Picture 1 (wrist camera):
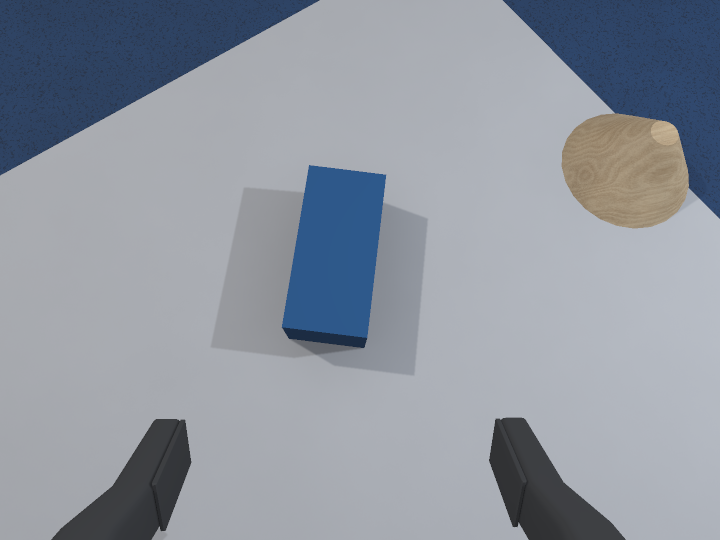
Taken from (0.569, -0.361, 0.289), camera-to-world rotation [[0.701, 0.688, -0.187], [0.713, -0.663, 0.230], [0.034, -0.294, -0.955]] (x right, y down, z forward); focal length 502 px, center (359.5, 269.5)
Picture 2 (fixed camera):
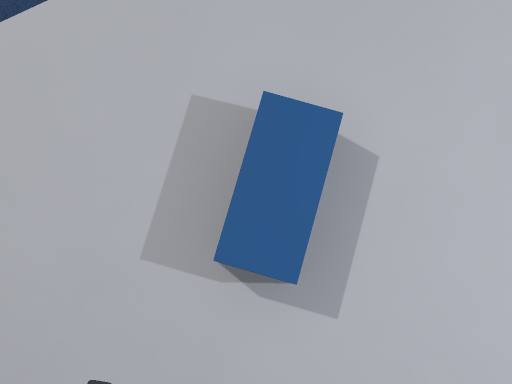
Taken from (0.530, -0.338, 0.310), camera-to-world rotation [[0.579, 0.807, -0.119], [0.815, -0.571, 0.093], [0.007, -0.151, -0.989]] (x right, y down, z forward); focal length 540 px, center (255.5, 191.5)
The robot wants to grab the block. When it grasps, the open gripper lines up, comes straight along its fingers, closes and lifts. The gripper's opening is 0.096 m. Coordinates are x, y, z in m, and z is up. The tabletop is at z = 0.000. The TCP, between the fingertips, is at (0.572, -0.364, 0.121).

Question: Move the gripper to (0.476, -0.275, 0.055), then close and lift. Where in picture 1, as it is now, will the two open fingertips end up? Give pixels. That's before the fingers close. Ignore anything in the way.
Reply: (242, 168) and (428, 171)

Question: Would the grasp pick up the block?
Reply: No.

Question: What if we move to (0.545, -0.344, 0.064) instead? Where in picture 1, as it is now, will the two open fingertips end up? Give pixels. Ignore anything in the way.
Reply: (222, 357) and (439, 357)

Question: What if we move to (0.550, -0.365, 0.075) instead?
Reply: (184, 399) and (418, 398)

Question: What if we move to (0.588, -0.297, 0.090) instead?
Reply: (369, 343) and (607, 343)

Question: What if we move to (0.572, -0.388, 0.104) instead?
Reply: (146, 492) and (431, 490)

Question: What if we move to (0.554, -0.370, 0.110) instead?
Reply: (147, 413) and (431, 412)

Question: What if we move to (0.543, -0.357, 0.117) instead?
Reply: (154, 359) and (438, 359)

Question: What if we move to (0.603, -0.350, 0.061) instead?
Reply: (303, 467) and (527, 465)
